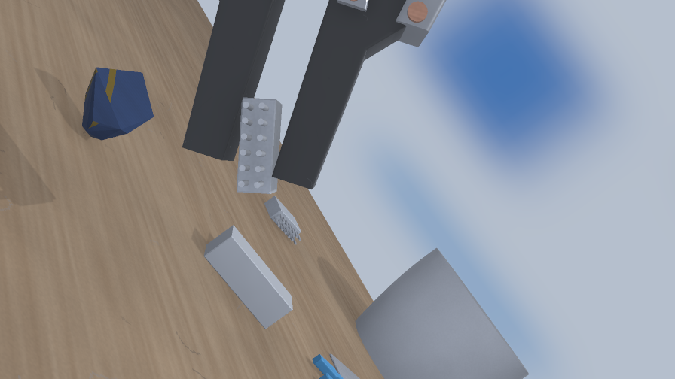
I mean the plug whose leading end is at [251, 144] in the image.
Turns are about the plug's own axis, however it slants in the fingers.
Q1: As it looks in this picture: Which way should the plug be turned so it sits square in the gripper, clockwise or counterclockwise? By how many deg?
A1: clockwise, 14°
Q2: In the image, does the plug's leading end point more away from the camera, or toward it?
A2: toward
